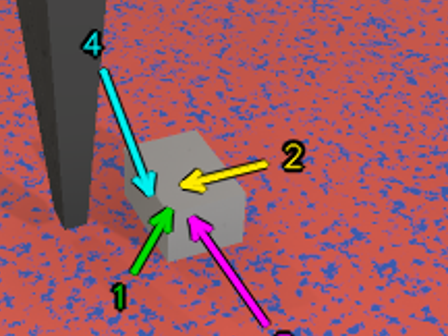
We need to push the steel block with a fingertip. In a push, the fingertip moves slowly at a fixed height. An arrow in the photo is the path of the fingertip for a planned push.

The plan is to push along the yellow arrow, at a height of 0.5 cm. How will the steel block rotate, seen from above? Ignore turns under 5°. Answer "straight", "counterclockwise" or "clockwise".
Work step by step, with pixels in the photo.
The push goes from (264, 164) to (184, 184).
In the photo, it goes mostly left.
The center of mass is at (182, 193). Projected to the push's height, it's at (182, 203).
The push's line passes above the center of mass.
Pushing left, above the center of mass, turns it counterclockwise.
Answer: counterclockwise
